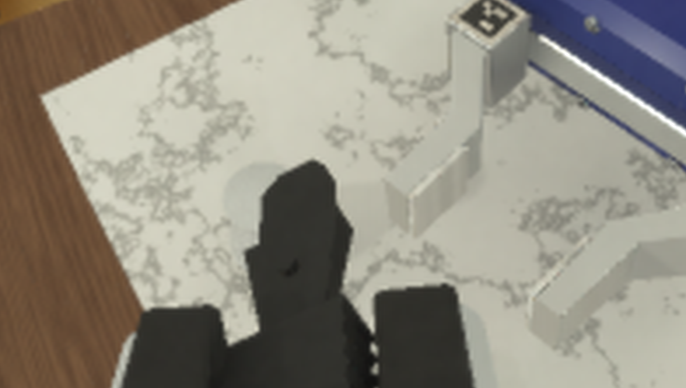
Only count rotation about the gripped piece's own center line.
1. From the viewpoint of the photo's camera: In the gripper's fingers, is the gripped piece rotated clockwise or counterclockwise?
counterclockwise

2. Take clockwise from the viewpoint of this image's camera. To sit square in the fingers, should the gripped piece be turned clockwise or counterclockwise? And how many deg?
23° clockwise

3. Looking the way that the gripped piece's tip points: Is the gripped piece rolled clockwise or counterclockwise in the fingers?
counterclockwise

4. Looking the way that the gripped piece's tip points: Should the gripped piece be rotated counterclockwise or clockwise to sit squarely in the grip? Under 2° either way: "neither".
clockwise
